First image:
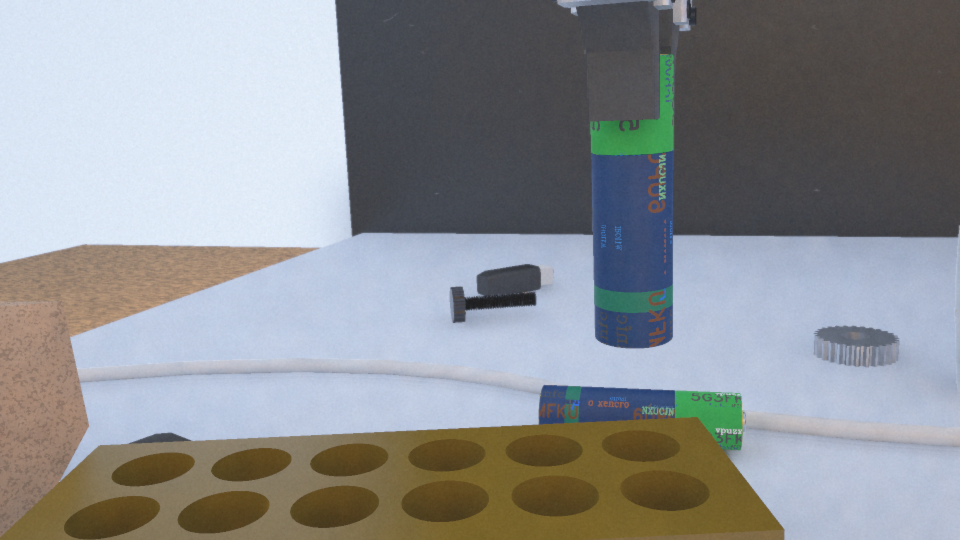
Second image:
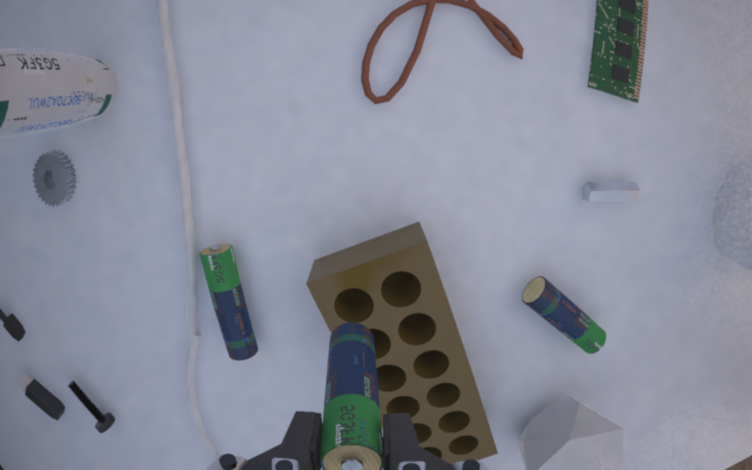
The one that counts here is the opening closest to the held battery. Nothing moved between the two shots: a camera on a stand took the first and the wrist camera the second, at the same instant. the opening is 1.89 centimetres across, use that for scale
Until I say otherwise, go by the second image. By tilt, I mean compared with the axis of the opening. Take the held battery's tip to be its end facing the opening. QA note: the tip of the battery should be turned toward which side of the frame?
Right
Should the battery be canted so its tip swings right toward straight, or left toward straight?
Right
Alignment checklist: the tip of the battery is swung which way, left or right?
left
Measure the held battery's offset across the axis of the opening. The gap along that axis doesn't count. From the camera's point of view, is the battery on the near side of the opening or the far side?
The far side.
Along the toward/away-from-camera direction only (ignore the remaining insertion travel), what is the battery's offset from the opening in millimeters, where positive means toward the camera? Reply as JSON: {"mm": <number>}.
{"mm": -1.6}
